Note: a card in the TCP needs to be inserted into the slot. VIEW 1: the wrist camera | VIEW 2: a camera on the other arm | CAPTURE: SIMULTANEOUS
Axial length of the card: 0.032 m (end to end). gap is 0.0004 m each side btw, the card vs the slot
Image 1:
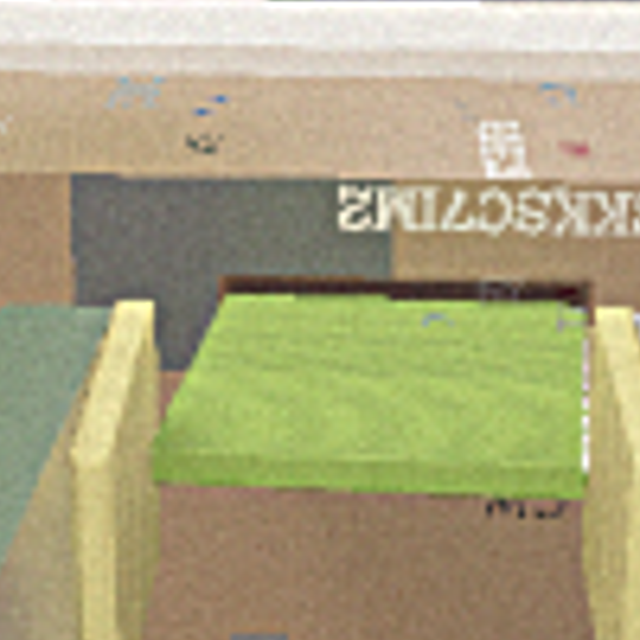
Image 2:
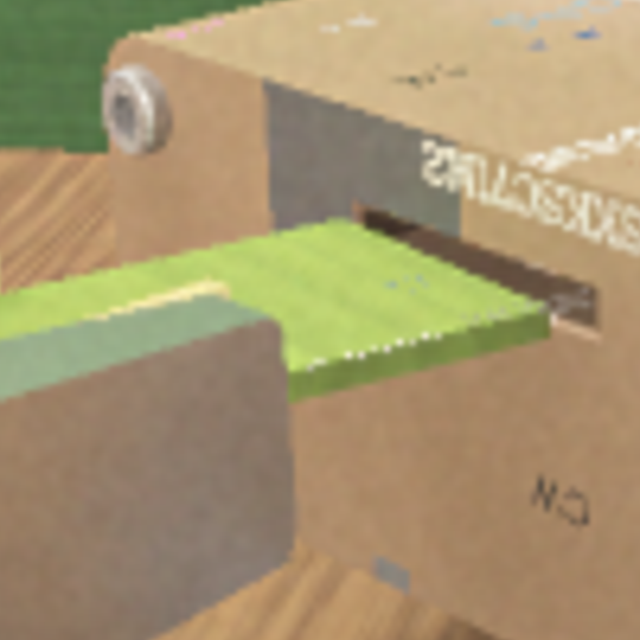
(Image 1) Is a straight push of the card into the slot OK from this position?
No. Tilt the card's tail end 4 degrees right, pivoting on its leading end. Then push it straight in.
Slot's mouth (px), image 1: x=406, y=304
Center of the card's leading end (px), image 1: x=405, y=314
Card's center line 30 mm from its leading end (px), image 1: x=369, y=462
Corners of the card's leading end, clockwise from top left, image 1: x=228, y=292, x=585, y=305, x=583, y=335, x=228, y=322
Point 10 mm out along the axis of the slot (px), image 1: x=408, y=350
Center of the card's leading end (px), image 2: x=443, y=276
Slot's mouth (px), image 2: x=471, y=268
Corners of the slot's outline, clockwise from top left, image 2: x=357, y=207, x=594, y=292, x=594, y=334, x=358, y=246
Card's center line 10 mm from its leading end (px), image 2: x=319, y=305
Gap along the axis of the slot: 2.4 mm
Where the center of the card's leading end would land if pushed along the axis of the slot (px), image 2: x=471, y=268
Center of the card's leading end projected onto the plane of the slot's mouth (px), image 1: x=405, y=303

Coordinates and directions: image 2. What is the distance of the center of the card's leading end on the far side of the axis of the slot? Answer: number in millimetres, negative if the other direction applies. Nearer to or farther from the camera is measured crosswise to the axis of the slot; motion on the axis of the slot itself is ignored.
0.1

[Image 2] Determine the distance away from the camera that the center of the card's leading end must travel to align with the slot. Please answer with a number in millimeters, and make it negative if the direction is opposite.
-0.1
